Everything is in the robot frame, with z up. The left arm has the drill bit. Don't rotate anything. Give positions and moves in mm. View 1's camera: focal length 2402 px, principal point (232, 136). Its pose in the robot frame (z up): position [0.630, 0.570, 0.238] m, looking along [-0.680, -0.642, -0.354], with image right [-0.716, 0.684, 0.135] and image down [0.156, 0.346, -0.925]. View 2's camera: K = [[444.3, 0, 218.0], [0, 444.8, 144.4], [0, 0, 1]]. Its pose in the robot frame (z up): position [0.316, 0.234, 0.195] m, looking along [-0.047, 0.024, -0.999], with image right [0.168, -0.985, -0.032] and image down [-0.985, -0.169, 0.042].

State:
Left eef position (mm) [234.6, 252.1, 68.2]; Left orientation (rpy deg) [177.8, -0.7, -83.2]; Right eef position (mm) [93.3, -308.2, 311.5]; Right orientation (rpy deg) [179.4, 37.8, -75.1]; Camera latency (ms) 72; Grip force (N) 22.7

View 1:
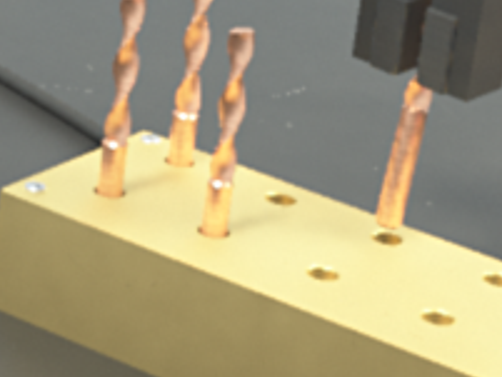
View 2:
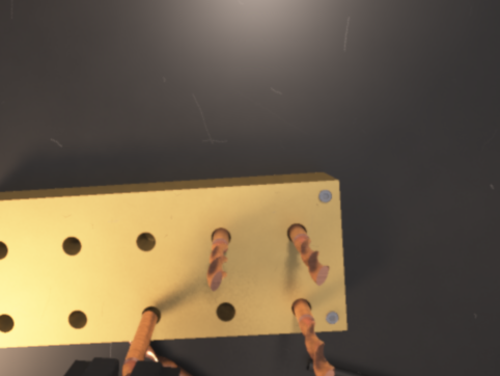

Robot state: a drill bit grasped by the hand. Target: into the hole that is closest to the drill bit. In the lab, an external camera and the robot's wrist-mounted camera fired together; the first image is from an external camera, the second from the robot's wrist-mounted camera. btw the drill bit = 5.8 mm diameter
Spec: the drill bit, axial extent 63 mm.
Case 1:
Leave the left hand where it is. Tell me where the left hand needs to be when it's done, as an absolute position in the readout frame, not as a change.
[234.6, 252.1, 68.2]
